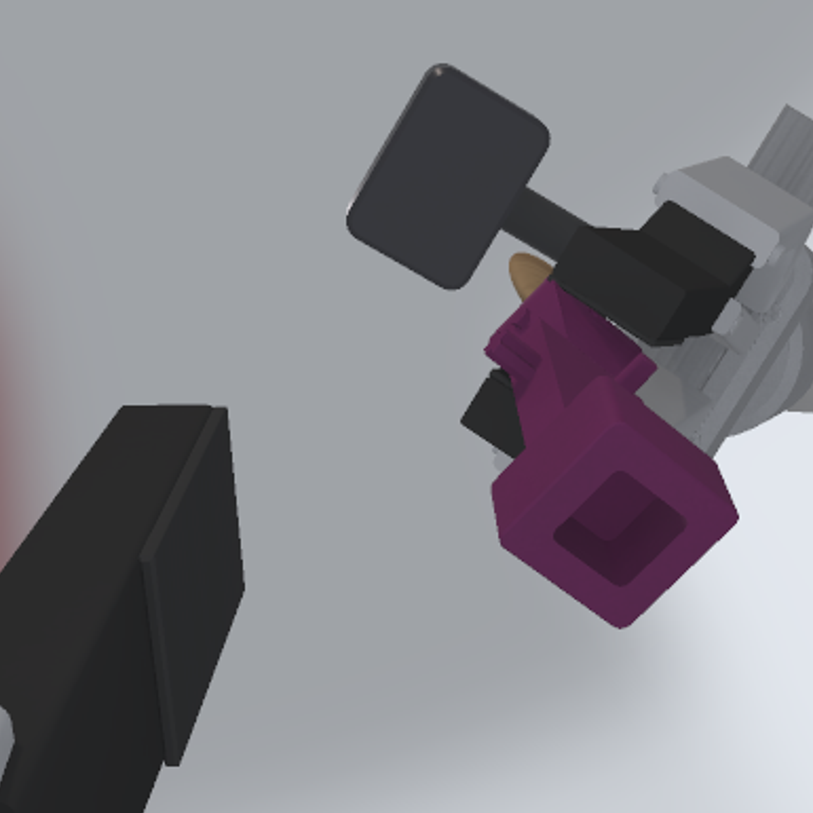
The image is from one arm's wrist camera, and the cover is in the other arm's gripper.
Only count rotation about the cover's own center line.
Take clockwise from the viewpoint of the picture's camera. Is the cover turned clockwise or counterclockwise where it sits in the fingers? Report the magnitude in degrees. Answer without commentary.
Clockwise, 9.5°
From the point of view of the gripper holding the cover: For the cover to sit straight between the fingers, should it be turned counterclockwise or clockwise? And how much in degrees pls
Clockwise, 9.5°
